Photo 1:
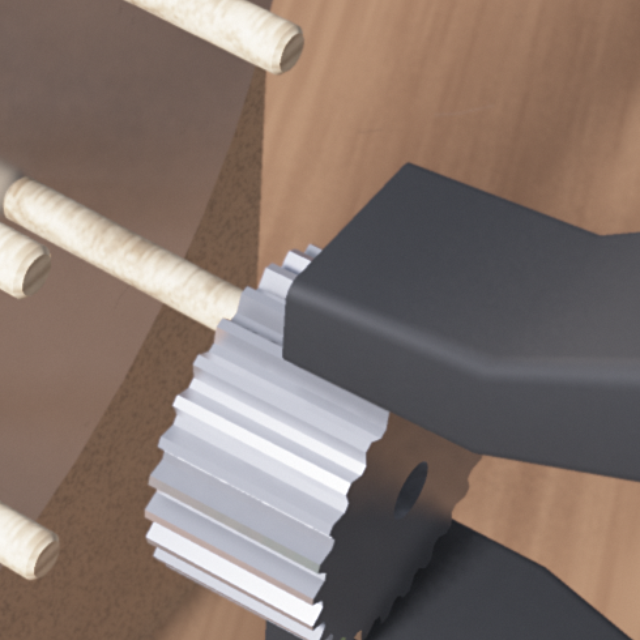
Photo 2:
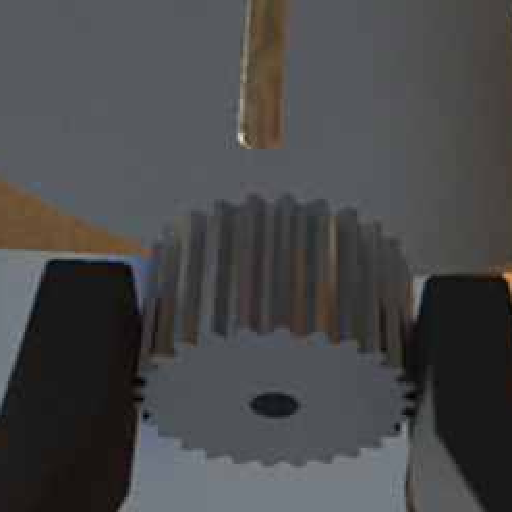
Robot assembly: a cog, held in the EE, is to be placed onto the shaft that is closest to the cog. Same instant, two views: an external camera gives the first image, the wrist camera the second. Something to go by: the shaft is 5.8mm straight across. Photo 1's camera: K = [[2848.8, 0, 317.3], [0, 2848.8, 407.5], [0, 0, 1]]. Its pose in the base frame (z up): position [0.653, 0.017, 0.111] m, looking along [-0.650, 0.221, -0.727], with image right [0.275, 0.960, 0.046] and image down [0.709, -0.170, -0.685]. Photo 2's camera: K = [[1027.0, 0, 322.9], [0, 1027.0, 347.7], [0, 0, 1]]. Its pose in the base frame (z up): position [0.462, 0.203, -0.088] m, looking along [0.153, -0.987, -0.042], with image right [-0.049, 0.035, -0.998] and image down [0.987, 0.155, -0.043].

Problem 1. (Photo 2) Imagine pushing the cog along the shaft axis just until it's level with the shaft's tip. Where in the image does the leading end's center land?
[285, 134]
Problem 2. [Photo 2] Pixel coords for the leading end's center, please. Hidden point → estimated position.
[279, 280]
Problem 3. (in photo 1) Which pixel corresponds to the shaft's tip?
[36, 275]
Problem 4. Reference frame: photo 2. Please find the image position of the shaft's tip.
[258, 139]
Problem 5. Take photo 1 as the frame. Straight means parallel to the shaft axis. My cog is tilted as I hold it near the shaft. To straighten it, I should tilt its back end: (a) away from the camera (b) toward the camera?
b
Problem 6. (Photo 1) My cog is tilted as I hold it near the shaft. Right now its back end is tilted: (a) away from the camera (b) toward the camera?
a
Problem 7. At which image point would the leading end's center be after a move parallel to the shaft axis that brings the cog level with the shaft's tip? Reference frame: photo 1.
[45, 296]
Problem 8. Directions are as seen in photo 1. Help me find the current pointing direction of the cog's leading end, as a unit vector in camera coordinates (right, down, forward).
[-0.84, -0.42, 0.34]
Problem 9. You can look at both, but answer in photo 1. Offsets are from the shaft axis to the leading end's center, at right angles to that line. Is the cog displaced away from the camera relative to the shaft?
Yes
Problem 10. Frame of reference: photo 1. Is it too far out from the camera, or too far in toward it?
Too far out from the camera, 3.8 mm.
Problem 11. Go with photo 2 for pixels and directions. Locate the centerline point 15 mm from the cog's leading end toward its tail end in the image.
[275, 380]
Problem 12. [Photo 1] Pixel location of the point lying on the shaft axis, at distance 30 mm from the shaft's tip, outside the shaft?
[286, 411]
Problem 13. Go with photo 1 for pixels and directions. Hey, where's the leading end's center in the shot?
[247, 407]
